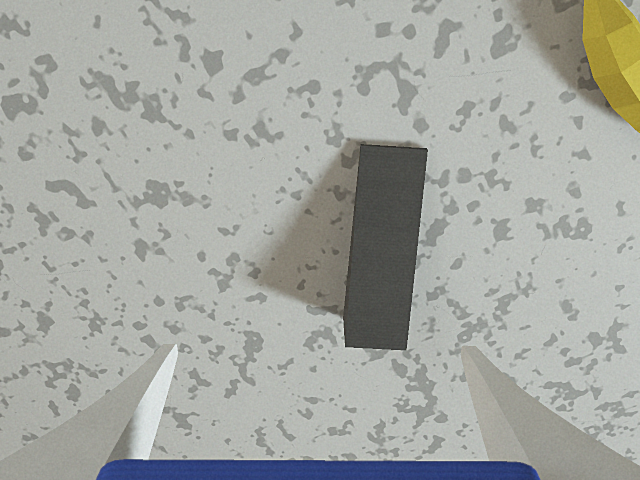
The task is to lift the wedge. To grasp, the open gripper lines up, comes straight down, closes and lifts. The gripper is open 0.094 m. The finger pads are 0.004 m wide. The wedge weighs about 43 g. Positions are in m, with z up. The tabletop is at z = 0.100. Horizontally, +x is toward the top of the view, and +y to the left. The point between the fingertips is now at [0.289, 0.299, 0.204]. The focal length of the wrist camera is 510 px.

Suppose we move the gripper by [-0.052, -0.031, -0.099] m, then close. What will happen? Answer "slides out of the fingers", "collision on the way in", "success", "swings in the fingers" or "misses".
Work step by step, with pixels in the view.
Open fingertips: [291, 310] and [462, 311]
Their height above the table: 0.005 m
Way in: clear.
The fingers overlap it by 0.021 m from their tips.
Width at the pads: 0.032 m
Once gripped, the pads press on it head-on.
Weight: about 43 g
Center of mass: [380, 270], 0.028 m horizontally from the middle of where it's gripped
The pads can hold that.
Answer: success

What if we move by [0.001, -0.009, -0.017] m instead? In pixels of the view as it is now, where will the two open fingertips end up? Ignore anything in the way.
[213, 315] and [475, 317]

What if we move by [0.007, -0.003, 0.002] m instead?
[181, 335] and [474, 337]
